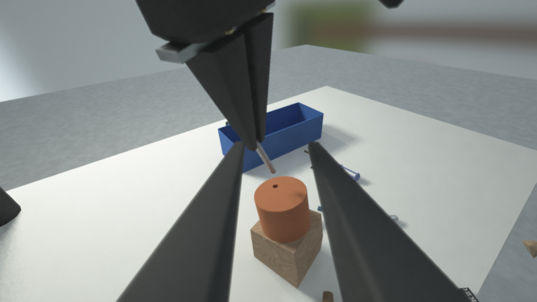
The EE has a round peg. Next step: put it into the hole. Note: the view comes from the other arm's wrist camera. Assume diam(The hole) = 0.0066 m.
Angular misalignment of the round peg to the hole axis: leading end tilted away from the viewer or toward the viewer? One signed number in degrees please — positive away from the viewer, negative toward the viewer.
13
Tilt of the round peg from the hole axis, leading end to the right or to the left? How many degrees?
Right, 15°
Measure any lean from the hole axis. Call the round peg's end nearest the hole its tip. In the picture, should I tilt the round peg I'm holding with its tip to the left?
Yes
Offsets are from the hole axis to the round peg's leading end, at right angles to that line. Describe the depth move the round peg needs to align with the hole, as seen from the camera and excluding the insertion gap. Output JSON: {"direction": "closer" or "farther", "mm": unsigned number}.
{"direction": "farther", "mm": 4.2}
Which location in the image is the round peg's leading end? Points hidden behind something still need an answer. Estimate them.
(273, 171)
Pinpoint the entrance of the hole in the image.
(275, 186)
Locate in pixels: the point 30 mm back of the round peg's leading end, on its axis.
(262, 153)
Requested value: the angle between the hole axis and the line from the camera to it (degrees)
52°
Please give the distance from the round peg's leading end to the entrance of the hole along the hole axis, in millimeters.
22.5 mm
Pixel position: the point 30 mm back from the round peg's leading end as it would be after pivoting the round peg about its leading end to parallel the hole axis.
(268, 147)
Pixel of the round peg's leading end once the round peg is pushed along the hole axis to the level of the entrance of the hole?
(276, 188)
